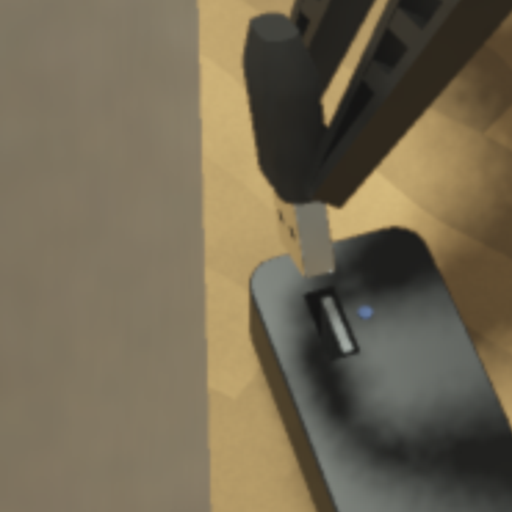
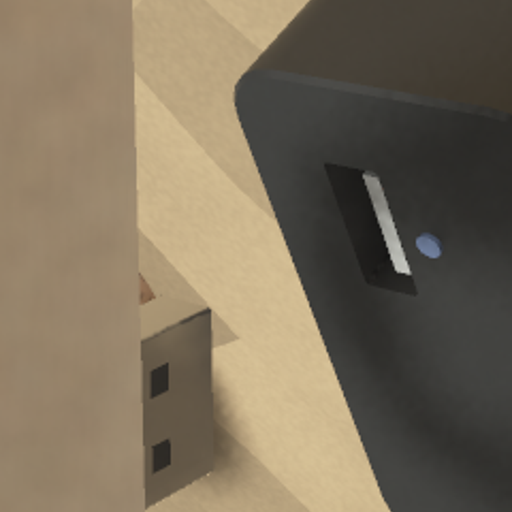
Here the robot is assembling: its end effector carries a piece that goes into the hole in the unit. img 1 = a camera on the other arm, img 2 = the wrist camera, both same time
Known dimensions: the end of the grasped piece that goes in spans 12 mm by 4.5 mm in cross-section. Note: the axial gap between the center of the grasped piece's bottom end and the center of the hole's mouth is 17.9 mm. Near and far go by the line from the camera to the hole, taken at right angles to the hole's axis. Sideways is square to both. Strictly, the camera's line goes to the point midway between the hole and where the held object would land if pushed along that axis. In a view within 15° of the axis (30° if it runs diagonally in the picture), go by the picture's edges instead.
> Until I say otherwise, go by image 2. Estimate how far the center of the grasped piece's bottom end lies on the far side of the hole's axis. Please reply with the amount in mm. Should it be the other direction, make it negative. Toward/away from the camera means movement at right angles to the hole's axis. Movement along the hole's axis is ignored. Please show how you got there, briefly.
Image 2: tip at (189, 383), hole at (371, 230)
Image 1: tip at (307, 256), hole at (331, 322)
Let g be the gap along the axis, d the offset away from image 2's camera, and s the offset to the right in image 2
s ≈ -3.4 mm
In image 2 it looks 15.9 mm out along the axis: 0.83 g + 0.55 d + 0.01 s = 15.9
In image 1 it looks 9.1 mm out along the axis: 0.53 g - 0.8 d - 0.28 s = 9.1
Solving: g = 18.0 mm, d = 1.8 mm
=> 1.8

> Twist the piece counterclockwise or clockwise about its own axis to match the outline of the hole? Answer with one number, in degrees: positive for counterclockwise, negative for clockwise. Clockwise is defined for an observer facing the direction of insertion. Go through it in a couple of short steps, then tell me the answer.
Across its tip, its midline runs from (187, 300) to (191, 464)
Matched to the hole, that would run from (187, 300) to (191, 464)
So it's rolled about 0°
=> 0

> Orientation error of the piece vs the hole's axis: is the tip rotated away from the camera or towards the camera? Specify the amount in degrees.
away, 21°

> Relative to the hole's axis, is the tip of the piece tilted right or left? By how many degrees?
right, 17°

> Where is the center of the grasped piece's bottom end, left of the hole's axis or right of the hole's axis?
left
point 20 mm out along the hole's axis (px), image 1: (335, 245)
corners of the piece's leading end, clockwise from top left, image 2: (162, 293), (213, 306), (216, 472), (166, 456)
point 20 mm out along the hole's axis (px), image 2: (219, 427)
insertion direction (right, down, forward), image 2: [0.51, -0.60, 0.62]
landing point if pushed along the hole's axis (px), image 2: (326, 212)
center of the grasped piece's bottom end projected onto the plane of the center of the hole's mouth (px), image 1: (305, 324)
